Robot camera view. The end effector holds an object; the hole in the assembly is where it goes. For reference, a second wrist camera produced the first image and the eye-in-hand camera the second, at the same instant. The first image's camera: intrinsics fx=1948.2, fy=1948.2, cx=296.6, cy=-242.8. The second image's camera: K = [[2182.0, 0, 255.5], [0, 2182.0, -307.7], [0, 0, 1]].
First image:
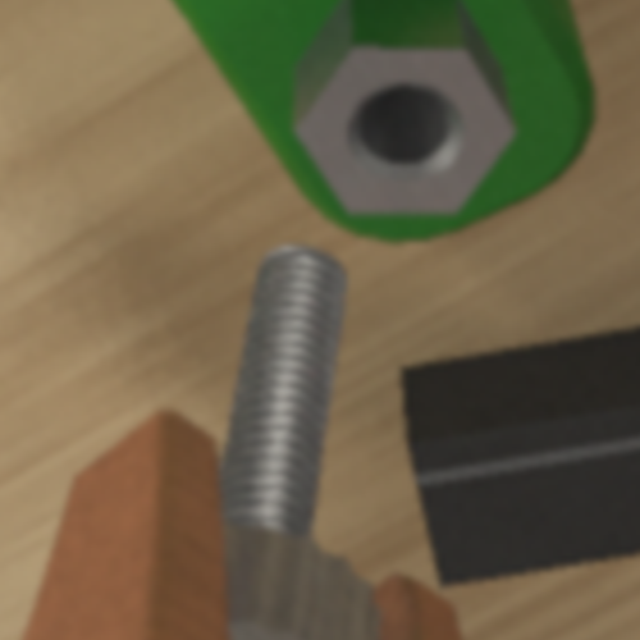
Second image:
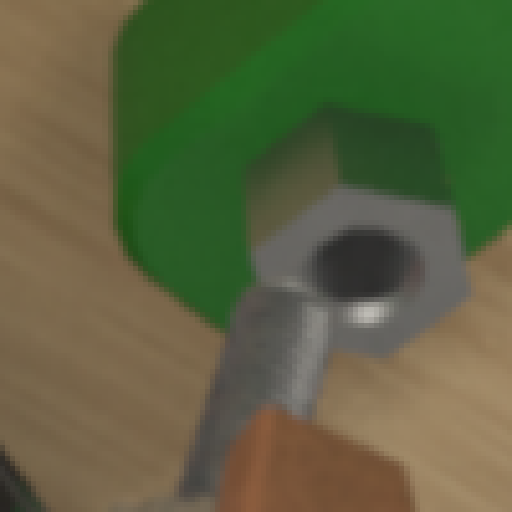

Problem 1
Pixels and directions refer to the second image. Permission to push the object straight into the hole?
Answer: Not yet. Tilt the object's back end 15° right and 7° farther from the camera, pivoting on its leading end. Move the object 6.6 mm right and 8.7 mm farther from the camera. Then guide it straight in.
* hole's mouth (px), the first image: [405, 132]
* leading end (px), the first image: [303, 272]
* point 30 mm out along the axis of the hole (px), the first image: [430, 353]
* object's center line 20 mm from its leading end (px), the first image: [268, 481]
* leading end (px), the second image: [286, 319]
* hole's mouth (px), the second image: [363, 275]
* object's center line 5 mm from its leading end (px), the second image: [273, 362]
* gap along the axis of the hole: 12.8 mm
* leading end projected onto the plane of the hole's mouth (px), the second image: [273, 206]
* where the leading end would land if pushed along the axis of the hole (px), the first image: [301, 184]
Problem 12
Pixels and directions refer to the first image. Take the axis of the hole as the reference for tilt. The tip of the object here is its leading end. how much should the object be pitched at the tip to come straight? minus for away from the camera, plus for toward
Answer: -13°
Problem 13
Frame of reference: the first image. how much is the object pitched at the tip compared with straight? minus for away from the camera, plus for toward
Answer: +13°
